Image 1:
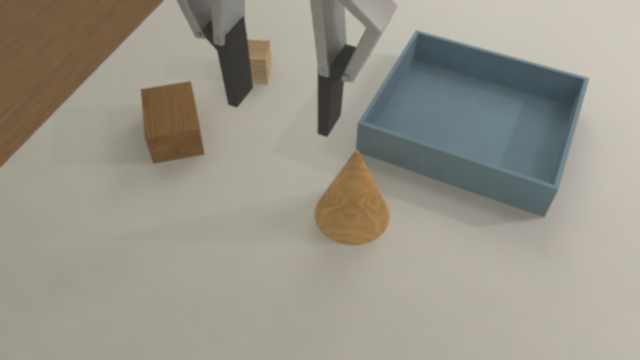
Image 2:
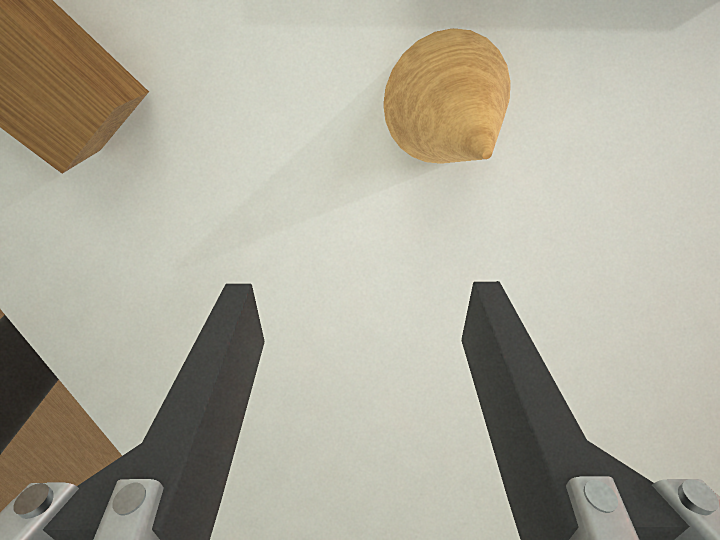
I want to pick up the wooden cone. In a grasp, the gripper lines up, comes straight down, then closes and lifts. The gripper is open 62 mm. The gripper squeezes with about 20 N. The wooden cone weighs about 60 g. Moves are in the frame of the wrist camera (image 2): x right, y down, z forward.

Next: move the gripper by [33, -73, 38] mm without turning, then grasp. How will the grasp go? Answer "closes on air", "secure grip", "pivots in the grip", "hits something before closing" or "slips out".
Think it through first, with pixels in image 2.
Open fingertips: [367, 119] and [523, 118]
Their height above the table: 59 mm
Way in: clear.
The fingers overlap it by 22 mm from their tips.
Width at the pads: 20 mm
Once gripped, the pads press on it about 20° from head-on.
Weight: about 60 g
Center of mass: [454, 112], 2 mm horizontally from the middle of where it's gripped
The pads can hold that.
Answer: secure grip

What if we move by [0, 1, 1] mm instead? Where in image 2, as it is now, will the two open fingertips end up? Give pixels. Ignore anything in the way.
[259, 317] and [465, 315]

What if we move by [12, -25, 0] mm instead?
[297, 231] and [505, 229]

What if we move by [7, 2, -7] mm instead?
[276, 324] and [498, 322]

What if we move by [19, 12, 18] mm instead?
[327, 344] and [507, 342]

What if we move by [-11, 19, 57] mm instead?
[268, 342] and [406, 341]

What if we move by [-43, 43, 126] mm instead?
[243, 359] and [342, 358]
